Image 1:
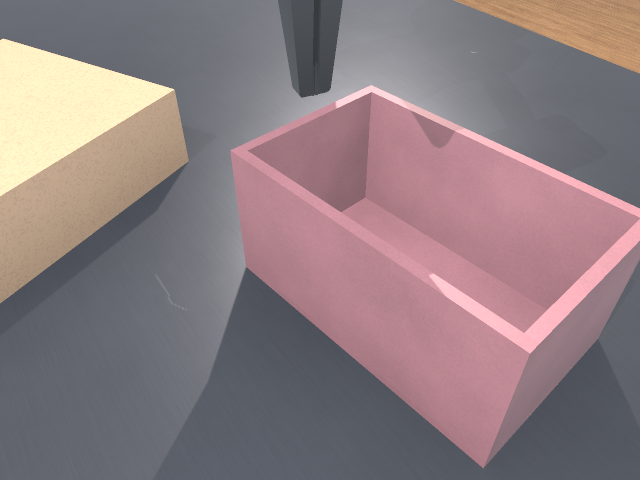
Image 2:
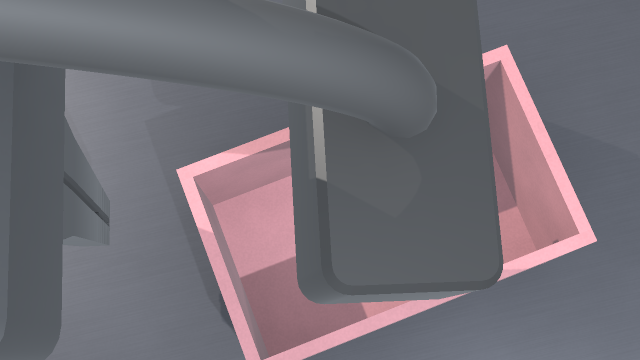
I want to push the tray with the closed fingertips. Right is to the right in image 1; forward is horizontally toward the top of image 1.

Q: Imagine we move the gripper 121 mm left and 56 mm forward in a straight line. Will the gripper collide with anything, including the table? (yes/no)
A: no
